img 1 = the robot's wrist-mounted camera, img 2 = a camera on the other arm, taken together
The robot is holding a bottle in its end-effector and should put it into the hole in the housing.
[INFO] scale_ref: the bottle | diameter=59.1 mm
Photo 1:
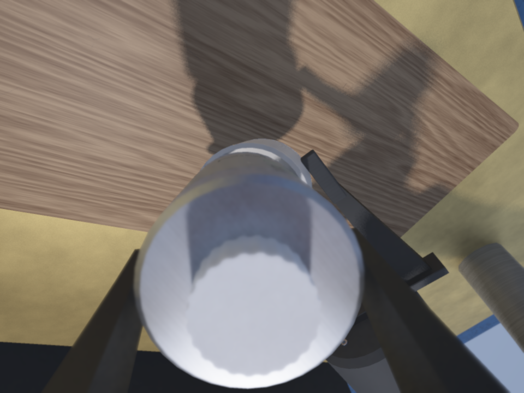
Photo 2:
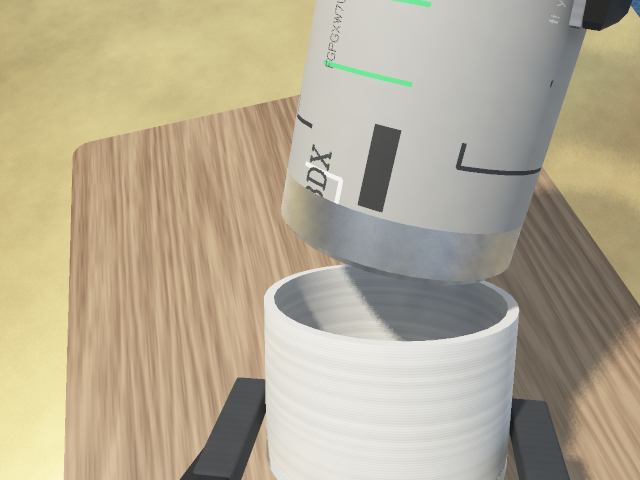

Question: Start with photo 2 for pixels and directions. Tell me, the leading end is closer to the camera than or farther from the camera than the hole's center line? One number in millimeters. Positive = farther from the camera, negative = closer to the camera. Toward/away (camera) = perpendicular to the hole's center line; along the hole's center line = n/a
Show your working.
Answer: Photo 2: leading end at (393, 234), hole at (388, 295)
Photo 1: leading end at (244, 211), hole at (250, 203)
Let g be the gap along the axis, d the offset away from photo 2's camera, and s the offset to the right in photo 2
s ≈ 0.6 mm
In photo 2 it looks 15.7 mm out along the axis: 0.95 g + 0.31 d = 15.7
In photo 1 it looks 0.3 mm across the axis (right is positive): -0.98 d + 0.21 s = 0.3
Solving: g = 16.6 mm, d = -0.2 mm
Answer: -0.2
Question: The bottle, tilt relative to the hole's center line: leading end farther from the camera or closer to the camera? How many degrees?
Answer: 7 degrees farther
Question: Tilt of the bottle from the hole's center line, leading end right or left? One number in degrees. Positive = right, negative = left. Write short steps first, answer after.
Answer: Leading end at (393, 234)
50 mm back along its center line: (442, 33)
If it were straight, that would be at (400, 31)
The difference has a component of 41.6 px right
At about 4.32 px/mm, that's 41.6 / 4.32 = 9.6 mm
Its tail end leans asin(9.6 / 50) = 11° that way, so its leading end points left
Answer: -11
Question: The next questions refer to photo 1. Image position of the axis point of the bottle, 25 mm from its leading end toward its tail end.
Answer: (246, 224)
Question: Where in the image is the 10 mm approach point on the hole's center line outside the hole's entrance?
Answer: (246, 208)
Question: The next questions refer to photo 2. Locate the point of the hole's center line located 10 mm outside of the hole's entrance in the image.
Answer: (390, 259)
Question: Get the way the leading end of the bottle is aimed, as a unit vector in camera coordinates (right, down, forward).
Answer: [-0.19, 0.92, 0.34]
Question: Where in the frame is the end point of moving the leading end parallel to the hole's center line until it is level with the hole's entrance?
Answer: (391, 296)
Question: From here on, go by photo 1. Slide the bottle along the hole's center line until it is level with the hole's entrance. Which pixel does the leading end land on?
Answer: (251, 203)
